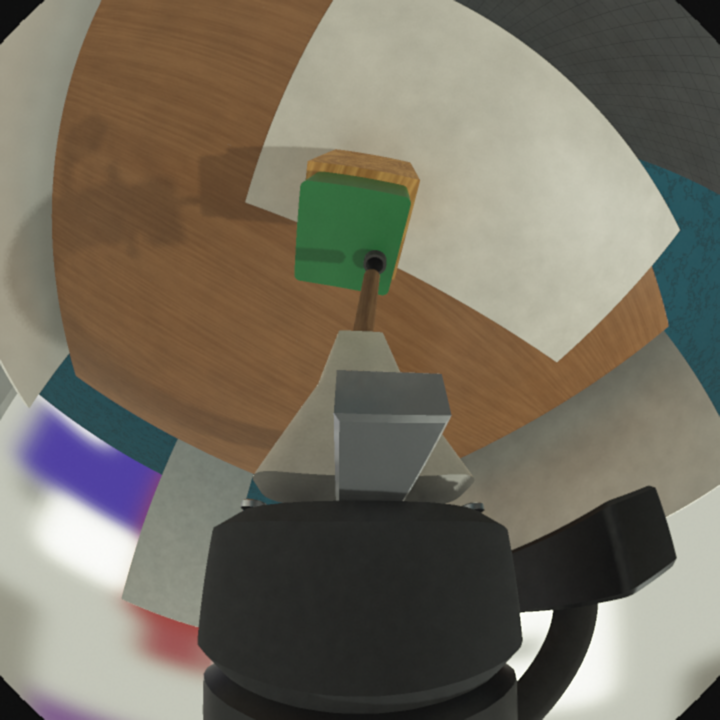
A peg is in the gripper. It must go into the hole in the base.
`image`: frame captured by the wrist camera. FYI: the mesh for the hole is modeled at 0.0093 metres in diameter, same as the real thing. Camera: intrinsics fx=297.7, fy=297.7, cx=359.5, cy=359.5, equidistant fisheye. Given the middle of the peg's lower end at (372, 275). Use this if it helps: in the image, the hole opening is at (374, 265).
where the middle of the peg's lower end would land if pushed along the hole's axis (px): (373, 265)
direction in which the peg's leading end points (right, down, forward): [0.11, -0.70, 0.71]
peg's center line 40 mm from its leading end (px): (364, 325)

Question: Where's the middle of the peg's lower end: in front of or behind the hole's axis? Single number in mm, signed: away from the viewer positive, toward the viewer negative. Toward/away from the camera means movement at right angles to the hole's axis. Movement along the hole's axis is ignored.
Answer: 0.4
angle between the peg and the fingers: 6°
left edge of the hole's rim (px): (365, 263)
